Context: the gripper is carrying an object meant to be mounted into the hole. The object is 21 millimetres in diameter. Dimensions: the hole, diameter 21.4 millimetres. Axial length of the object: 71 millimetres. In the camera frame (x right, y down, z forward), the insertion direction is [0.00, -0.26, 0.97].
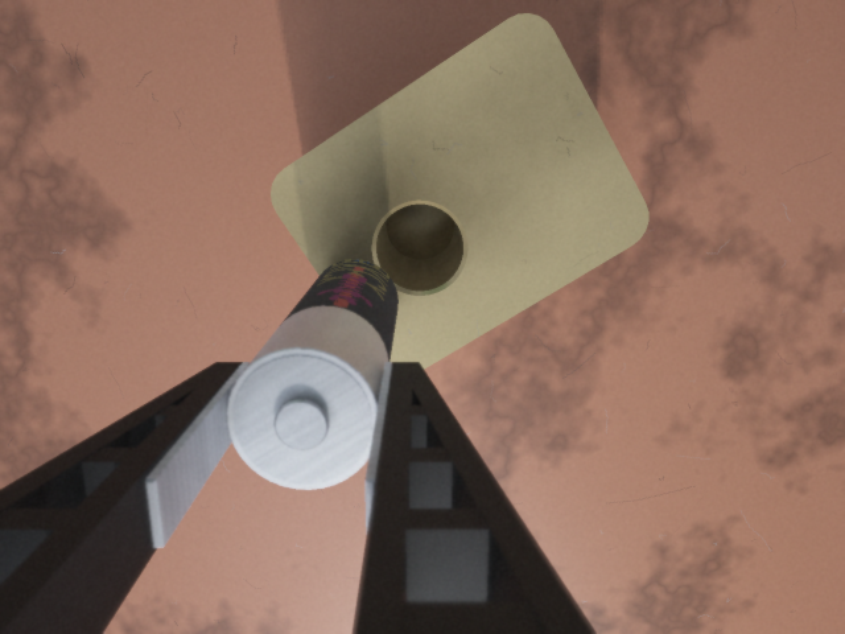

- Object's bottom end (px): (355, 301)
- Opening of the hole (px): (419, 249)
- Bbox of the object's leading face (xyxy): [311, 258, 398, 342]
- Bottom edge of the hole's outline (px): (419, 291)
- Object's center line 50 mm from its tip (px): (324, 371)
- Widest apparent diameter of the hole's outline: 88 px
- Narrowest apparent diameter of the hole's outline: 87 px
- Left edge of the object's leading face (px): (311, 301)
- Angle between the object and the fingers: 0 deg
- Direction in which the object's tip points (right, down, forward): [0.00, -0.26, 0.97]
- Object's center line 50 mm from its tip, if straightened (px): (324, 371)
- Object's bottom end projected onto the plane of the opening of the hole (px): (356, 297)

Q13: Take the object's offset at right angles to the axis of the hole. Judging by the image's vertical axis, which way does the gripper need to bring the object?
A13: Up

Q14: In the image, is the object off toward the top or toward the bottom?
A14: Bottom

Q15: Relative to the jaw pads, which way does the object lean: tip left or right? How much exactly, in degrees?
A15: 0 deg

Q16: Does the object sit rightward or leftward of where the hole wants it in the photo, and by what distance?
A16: Leftward, 15.6 mm

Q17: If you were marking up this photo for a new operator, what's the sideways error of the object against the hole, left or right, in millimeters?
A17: Left, 15.6 mm
